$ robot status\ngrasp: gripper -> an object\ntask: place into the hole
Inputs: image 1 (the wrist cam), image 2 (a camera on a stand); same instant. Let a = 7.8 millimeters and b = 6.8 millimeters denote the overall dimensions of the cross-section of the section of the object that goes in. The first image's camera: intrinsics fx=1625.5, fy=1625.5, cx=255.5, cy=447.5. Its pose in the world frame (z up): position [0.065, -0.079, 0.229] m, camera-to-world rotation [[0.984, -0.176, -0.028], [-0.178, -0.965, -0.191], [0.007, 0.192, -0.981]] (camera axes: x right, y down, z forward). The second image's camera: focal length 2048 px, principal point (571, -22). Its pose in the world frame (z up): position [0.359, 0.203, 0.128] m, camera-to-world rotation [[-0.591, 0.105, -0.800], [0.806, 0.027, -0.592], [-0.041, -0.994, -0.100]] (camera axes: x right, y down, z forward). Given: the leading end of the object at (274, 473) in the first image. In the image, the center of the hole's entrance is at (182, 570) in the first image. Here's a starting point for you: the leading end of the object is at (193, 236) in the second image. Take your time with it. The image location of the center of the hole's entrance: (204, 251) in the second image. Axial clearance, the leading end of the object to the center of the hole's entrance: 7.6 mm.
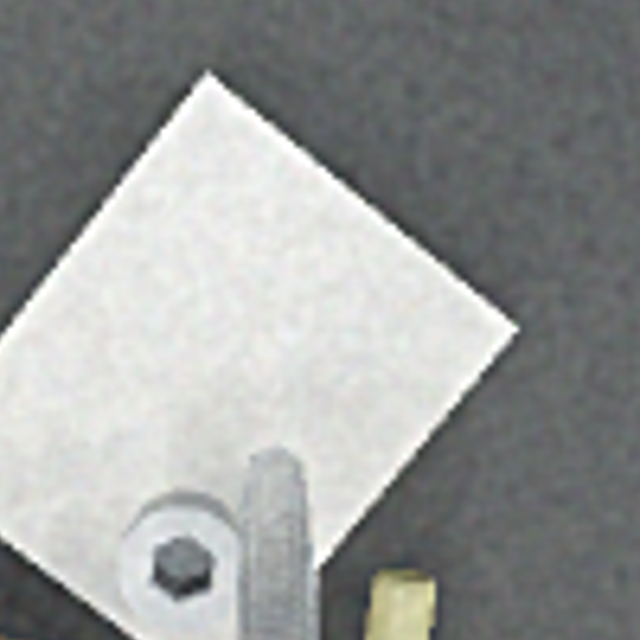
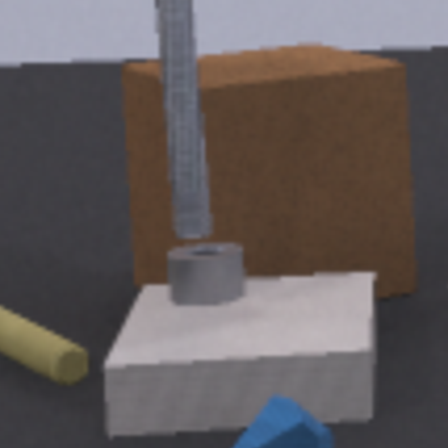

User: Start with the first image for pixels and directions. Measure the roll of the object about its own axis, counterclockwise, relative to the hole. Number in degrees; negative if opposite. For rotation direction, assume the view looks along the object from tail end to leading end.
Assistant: 0
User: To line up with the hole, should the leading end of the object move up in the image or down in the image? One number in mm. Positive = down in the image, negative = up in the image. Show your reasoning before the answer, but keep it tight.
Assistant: Leading end at (274, 473), hole at (182, 570)
Gap along the axis ≈ 7.6 mm
Pushed straight in, it lands at (273, 460)
Its miss has a component of 109.4 px up in the image
Scale that way ≈ 7.53 px/mm
Offset = 109.4 / 7.53 = 14.5 mm
Final answer: 14.5
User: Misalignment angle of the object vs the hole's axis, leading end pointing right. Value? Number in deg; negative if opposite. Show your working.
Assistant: Leading end at (274, 473)
50 mm back along its center line: (277, 616)
If it were straight, that would be at (284, 583)
The difference has a component of 7.2 px left
At about 10.65 px/mm, that's 7.2 / 10.65 = 0.7 mm
Its tail end leans asin(0.7 / 50) = 1° that way, so its leading end points right
Final answer: 1
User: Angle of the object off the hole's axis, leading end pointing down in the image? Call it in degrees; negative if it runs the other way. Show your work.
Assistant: Leading end at (274, 473)
50 mm back along its center line: (277, 616)
If it were straight, that would be at (284, 583)
The difference has a component of 33.4 px down in the image
At about 10.26 px/mm, that's 33.4 / 10.26 = 3.3 mm
Its tail end leans asin(3.3 / 50) = 4° that way, so its leading end points up in the image
Final answer: -4
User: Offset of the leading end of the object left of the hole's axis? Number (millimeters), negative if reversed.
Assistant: -11.8
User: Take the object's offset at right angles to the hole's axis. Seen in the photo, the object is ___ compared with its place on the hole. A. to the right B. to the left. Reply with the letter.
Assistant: A
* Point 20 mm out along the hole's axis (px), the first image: (176, 615)
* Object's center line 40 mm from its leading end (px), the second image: (178, 51)
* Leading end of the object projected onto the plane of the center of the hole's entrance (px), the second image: (195, 271)
